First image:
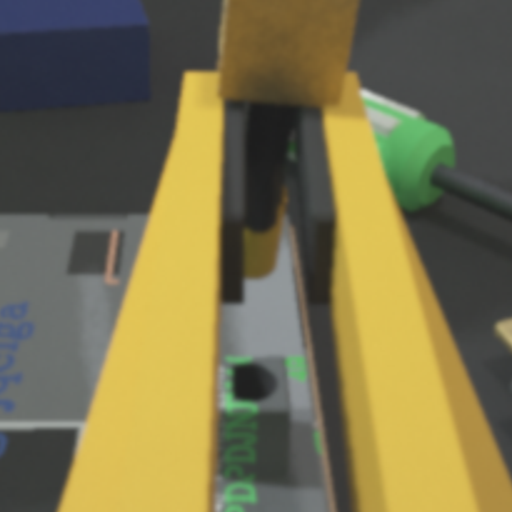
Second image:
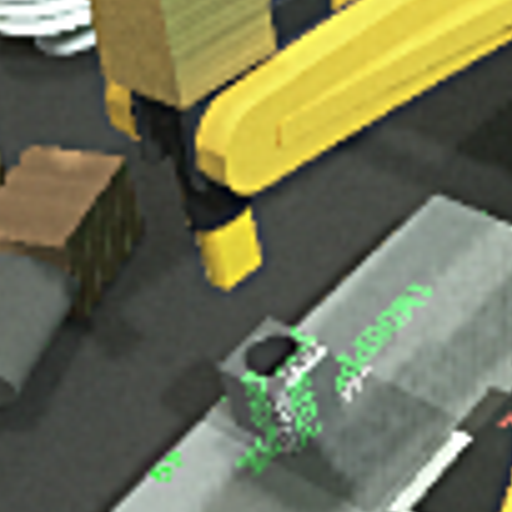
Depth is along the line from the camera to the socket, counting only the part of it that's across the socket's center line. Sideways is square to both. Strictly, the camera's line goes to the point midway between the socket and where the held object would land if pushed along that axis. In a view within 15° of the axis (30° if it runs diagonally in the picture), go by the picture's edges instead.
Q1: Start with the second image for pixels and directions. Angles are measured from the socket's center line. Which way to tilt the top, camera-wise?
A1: Toward the camera.
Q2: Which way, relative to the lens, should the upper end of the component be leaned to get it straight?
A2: Toward the lens
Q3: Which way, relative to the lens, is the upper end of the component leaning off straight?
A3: Away from the lens
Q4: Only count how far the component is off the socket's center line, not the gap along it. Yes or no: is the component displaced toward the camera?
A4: Yes
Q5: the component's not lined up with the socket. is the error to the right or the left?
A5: to the left
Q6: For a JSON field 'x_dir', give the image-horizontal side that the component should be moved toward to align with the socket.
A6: right
